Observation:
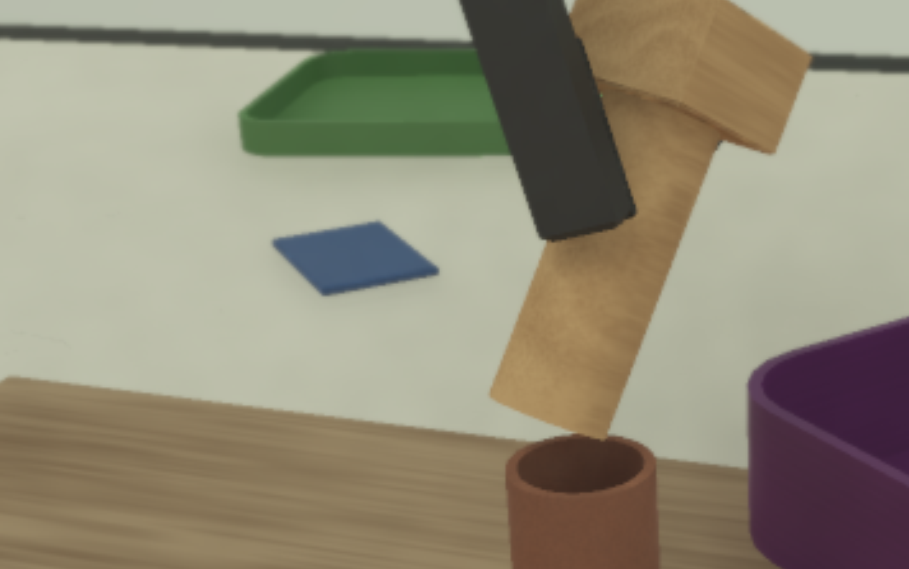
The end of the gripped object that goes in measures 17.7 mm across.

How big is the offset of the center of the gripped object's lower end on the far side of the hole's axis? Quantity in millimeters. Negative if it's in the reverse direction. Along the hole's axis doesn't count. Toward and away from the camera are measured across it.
+1.9
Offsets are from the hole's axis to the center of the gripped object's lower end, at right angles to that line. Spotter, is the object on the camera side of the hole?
No
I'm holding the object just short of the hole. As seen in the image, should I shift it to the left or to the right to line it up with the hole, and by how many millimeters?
To the right, 4.4 mm
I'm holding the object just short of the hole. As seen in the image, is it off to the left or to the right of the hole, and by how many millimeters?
To the left, 4.4 mm
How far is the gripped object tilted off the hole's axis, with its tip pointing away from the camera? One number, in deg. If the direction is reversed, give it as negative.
-19
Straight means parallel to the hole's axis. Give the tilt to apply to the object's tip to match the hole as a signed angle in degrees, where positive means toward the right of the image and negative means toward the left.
+24°
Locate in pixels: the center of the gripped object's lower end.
(546, 417)
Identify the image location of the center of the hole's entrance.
(580, 464)
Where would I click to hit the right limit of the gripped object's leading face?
(605, 439)
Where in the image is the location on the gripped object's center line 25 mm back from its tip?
(609, 252)
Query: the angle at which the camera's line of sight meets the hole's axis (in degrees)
65
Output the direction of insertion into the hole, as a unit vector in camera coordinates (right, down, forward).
[0.02, 0.93, 0.36]
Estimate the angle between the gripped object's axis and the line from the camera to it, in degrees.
85
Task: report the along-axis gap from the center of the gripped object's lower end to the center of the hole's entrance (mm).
6.8
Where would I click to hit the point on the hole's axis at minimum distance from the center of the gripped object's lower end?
(578, 420)
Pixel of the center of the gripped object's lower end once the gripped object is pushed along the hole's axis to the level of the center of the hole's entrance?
(549, 460)
